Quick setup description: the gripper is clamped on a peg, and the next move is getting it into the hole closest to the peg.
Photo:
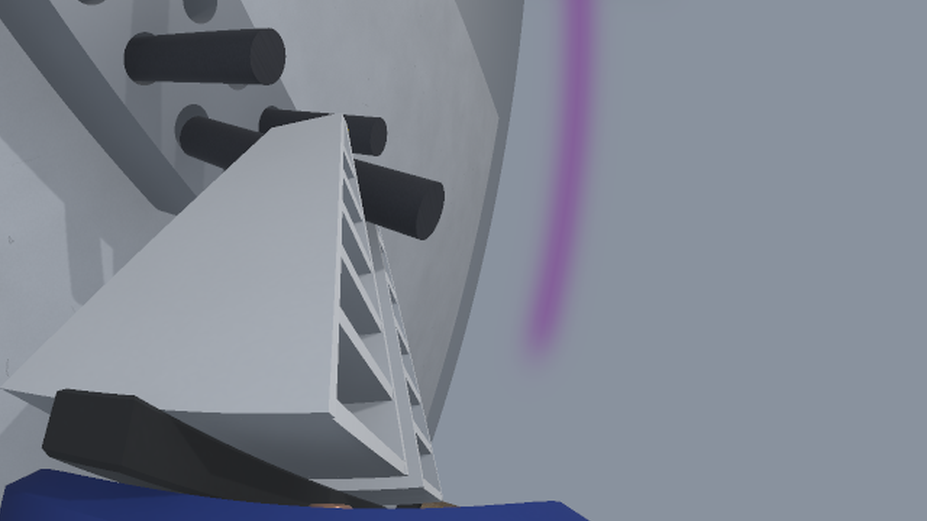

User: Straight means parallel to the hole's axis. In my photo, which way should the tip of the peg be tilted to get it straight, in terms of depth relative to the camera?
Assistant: Toward the camera

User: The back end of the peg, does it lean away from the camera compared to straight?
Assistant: No

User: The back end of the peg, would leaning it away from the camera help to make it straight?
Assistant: Yes

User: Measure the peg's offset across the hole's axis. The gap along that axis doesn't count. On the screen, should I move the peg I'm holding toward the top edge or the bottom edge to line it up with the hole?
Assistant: top

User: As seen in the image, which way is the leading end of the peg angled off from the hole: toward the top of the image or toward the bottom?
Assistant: top

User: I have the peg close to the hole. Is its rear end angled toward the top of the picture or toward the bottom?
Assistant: Bottom

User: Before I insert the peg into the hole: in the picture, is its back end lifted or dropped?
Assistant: Dropped
